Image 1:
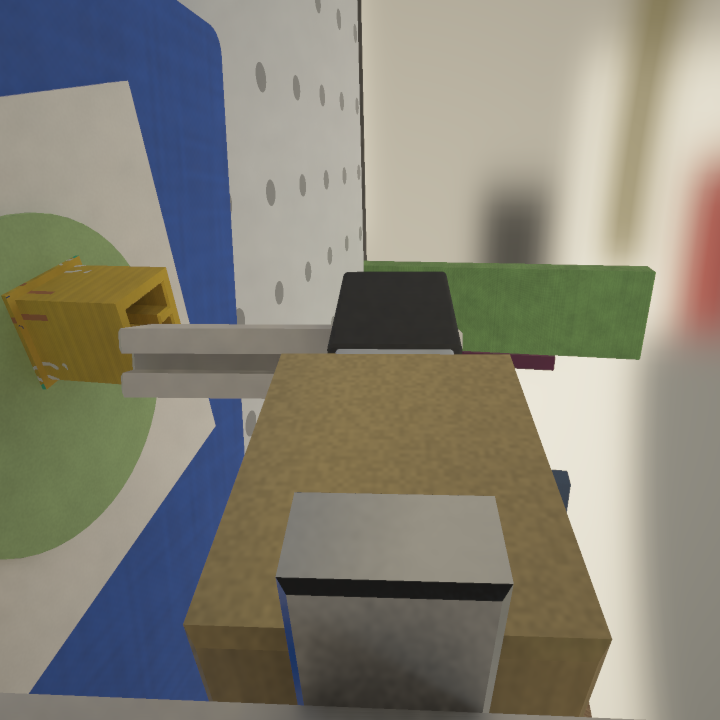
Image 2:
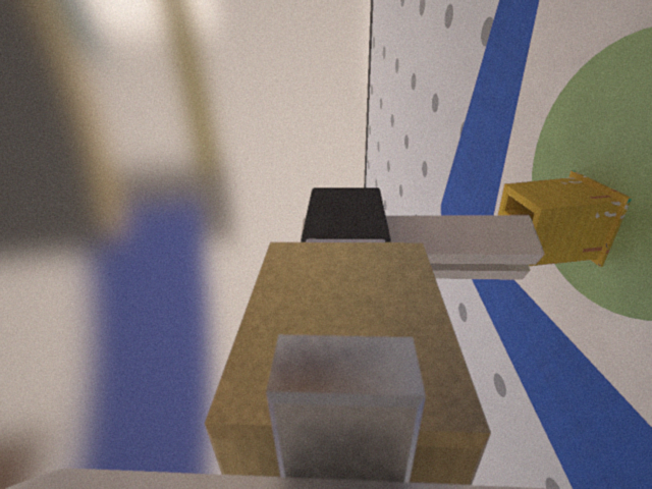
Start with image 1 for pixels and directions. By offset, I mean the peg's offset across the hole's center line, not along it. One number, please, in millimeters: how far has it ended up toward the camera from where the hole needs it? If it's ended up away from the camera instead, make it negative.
+14 mm
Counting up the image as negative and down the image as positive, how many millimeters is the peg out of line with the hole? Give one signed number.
+9 mm
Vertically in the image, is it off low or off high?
Low
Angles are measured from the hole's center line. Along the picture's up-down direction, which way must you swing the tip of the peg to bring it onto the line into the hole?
Upward
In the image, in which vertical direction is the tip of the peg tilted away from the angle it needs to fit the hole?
Down
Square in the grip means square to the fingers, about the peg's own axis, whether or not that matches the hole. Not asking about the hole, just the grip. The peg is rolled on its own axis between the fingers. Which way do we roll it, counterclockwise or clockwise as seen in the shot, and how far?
Counterclockwise, 24°
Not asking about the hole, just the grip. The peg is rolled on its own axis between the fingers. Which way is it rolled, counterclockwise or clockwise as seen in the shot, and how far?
Clockwise, 24°
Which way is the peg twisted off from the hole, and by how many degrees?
Clockwise, 24°
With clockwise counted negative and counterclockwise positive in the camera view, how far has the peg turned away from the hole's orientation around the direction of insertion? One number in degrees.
-24°
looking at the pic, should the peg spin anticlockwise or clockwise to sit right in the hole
anticlockwise
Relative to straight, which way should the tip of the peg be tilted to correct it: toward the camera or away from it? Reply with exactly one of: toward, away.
away
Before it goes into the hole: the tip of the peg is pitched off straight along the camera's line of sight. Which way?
Toward the lens
